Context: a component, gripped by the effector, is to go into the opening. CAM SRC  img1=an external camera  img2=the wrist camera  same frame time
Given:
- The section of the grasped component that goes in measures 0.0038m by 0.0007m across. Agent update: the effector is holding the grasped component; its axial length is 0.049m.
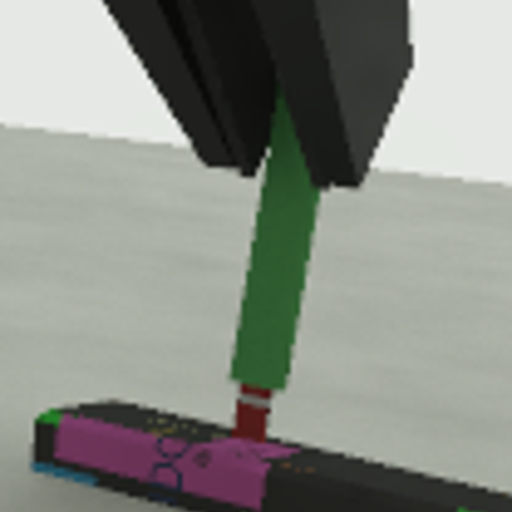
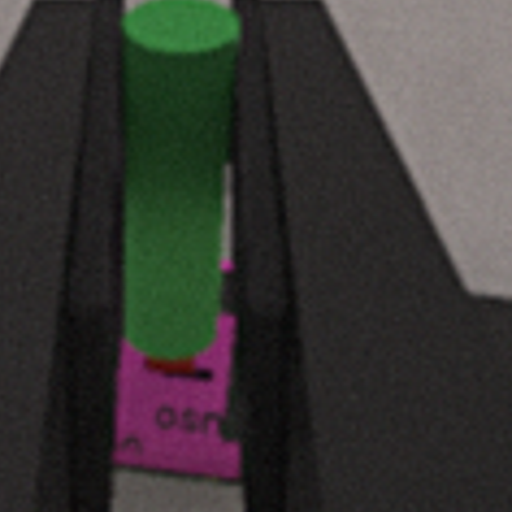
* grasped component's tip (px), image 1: (247, 440)
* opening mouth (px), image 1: (256, 449)
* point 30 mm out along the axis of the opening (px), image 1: (292, 169)
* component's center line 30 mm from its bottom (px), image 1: (296, 161)
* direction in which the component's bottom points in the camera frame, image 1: [-0.17, 0.97, 0.15]
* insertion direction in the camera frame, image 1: [-0.13, 0.97, 0.22]
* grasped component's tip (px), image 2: (169, 367)
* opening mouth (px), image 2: (186, 372)
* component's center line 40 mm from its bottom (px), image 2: (178, 100)
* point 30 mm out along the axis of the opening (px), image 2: (188, 221)
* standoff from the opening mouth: 0.8 mm
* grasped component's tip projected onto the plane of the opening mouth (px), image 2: (170, 370)
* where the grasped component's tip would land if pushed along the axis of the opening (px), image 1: (246, 447)

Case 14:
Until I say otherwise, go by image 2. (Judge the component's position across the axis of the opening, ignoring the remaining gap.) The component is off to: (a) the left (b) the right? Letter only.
a

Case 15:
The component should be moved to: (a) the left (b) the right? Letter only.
b

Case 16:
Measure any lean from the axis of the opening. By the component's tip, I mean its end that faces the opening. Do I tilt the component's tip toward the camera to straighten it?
No.

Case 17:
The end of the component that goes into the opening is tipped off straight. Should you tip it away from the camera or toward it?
away

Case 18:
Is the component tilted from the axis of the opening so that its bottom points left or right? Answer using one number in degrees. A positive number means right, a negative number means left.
-1

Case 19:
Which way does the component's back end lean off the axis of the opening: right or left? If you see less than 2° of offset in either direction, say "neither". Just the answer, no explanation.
neither

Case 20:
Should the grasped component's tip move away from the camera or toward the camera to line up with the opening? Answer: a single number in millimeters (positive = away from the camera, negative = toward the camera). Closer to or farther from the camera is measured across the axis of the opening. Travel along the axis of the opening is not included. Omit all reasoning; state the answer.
-0.1

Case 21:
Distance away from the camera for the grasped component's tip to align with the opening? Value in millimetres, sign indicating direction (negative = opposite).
-0.1

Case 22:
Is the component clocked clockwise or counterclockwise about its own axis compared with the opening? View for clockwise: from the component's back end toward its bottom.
counterclockwise

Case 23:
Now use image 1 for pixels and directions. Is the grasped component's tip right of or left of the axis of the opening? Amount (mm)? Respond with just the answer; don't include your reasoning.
left, 1.1 mm

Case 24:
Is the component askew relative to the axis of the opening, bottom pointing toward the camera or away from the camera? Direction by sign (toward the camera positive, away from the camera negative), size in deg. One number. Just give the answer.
4

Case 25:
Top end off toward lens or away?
away

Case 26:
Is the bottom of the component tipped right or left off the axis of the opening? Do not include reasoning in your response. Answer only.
left
